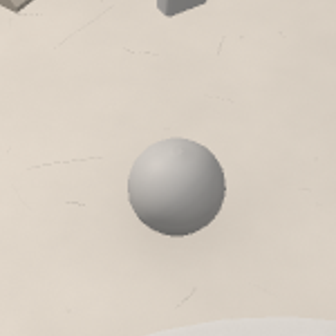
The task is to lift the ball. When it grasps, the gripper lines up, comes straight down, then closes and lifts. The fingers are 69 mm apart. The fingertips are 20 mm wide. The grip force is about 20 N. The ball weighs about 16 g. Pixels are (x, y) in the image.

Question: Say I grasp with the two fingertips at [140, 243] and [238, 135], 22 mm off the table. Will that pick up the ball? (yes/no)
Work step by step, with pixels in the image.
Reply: Way in: clear.
The fingers overlap it by 15 mm from their tips.
Width at the pads: 35 mm
Once gripped, the pads press on it about 10° from head-on.
Weight: about 16 g
Center of mass: [176, 187], 7 mm horizontally from the middle of where it's gripped
The pads can hold that.
Answer: yes
